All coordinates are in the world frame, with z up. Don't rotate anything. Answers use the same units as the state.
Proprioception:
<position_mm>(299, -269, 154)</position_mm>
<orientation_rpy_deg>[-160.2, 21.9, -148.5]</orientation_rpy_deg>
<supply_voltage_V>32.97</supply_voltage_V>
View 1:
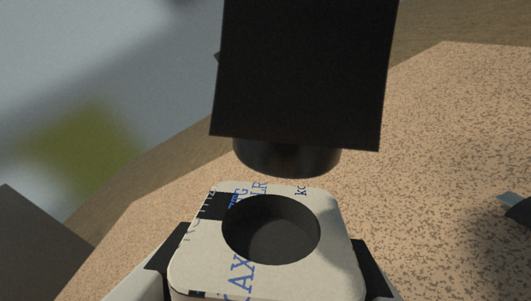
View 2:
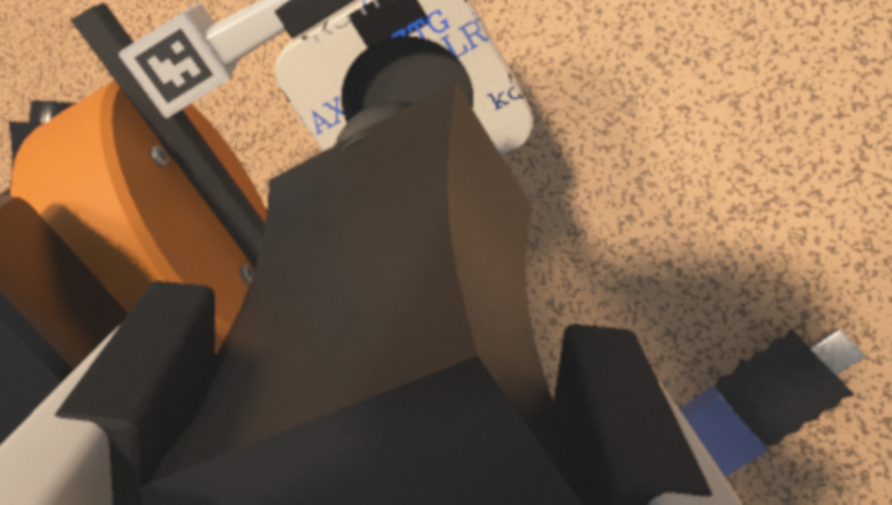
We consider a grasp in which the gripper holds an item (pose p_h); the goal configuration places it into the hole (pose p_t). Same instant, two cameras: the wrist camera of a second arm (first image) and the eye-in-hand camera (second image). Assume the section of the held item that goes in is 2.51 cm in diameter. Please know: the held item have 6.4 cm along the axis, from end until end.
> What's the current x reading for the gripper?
299 mm

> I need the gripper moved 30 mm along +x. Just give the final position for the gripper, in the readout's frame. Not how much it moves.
(329, -269, 154)

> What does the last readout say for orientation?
[-160.2, 21.9, -148.5]
